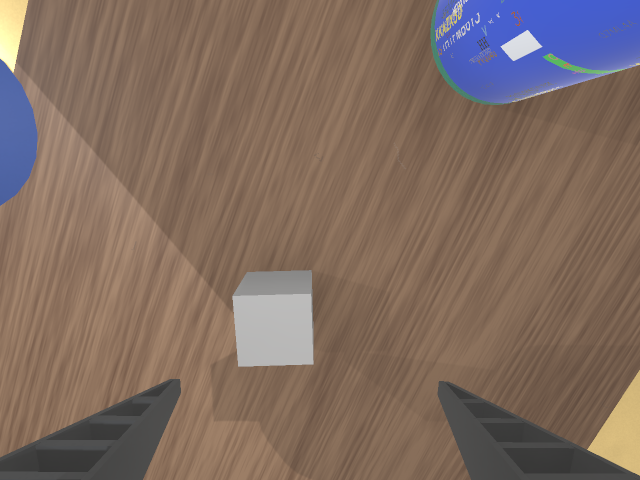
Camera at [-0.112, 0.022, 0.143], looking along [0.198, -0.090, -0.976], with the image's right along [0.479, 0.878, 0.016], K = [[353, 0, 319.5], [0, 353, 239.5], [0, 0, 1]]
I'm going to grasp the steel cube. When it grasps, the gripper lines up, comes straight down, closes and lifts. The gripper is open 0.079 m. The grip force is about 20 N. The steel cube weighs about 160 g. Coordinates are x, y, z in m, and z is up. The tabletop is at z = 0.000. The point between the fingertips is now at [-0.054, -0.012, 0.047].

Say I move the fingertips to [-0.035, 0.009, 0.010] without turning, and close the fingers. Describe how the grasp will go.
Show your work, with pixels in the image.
Open fingertips: [281, 343] and [472, 345]
Their height above the table: 0.010 m
Way in: a finger hits the steel cube at [272, 359].
Answer: A finger hits the steel cube on the way in.

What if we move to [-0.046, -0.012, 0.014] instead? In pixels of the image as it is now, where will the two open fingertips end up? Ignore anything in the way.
[221, 348] and [417, 351]
